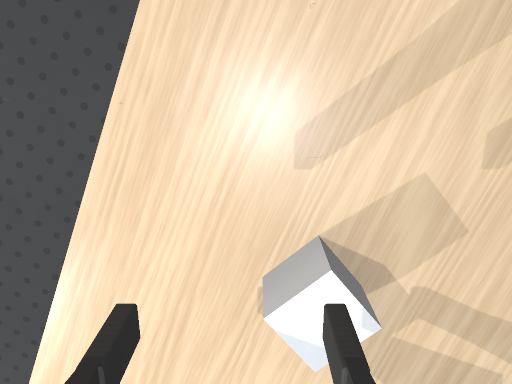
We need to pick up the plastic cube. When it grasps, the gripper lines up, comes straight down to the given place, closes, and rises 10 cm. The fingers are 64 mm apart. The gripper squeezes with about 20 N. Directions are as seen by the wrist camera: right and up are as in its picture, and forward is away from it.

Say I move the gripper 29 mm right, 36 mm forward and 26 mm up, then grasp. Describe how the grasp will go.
A finger catches its edge, and pushes it aside.
